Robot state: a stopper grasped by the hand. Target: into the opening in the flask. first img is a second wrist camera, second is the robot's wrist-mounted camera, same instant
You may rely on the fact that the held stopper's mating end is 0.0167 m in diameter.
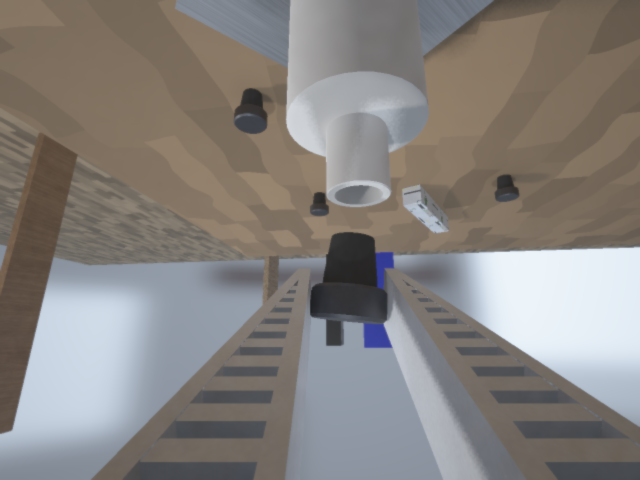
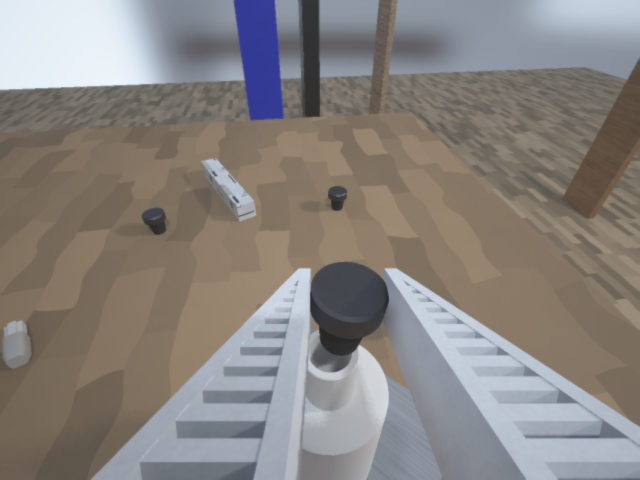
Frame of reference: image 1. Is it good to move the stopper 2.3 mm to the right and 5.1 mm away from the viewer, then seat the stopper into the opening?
Not yet. Swing the stopper's tail end 5° to the right, pivoting on its tip. Then make that move, and push it straight in.
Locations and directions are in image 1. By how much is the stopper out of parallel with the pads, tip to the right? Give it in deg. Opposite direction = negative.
5
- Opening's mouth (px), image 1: (358, 195)
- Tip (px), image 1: (352, 238)
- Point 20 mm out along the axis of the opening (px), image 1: (360, 251)
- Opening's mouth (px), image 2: (330, 351)
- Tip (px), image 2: (339, 337)
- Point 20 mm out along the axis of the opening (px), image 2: (331, 320)
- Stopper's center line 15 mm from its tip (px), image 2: (345, 309)
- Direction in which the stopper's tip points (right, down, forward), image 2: [-0.09, 0.77, 0.63]
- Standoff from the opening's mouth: 17.0 mm
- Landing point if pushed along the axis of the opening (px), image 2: (338, 363)
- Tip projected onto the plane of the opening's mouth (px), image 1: (351, 189)
